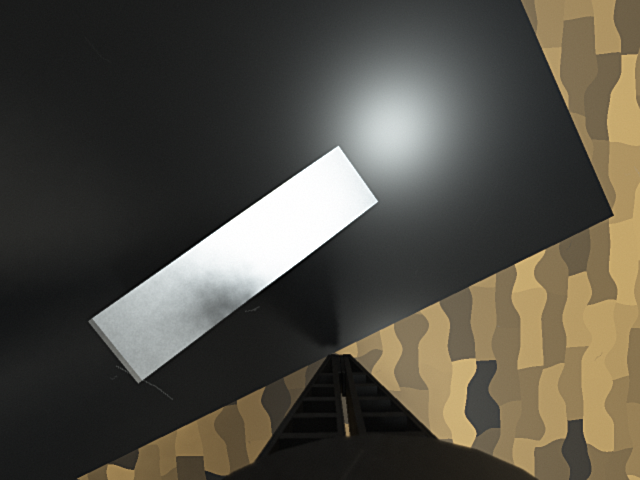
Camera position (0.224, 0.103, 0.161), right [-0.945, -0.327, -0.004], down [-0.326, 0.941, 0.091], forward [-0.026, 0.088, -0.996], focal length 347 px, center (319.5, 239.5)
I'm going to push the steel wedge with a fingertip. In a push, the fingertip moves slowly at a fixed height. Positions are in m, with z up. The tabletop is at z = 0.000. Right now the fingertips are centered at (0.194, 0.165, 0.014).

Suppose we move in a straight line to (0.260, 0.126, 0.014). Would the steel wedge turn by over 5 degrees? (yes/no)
yes

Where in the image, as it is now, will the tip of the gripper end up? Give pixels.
(223, 233)

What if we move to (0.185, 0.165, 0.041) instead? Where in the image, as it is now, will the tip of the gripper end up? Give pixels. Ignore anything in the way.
(366, 406)

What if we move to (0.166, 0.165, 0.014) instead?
(398, 385)
